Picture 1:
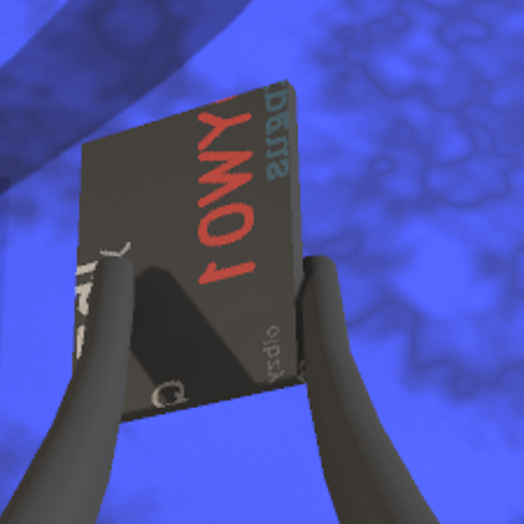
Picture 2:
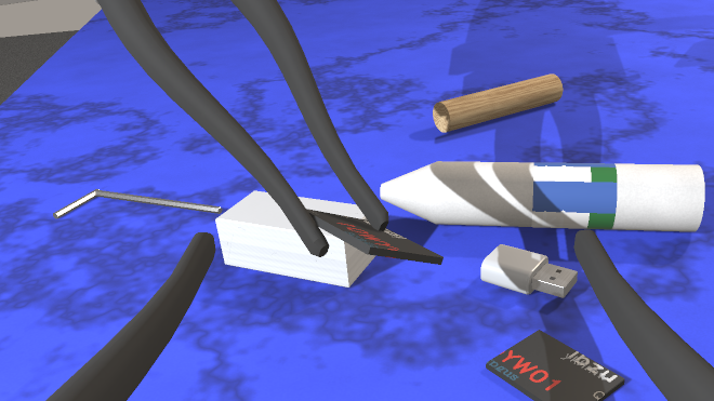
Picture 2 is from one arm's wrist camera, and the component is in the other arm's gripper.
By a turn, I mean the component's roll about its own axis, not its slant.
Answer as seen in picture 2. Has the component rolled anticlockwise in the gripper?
No

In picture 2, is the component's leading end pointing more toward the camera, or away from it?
Toward
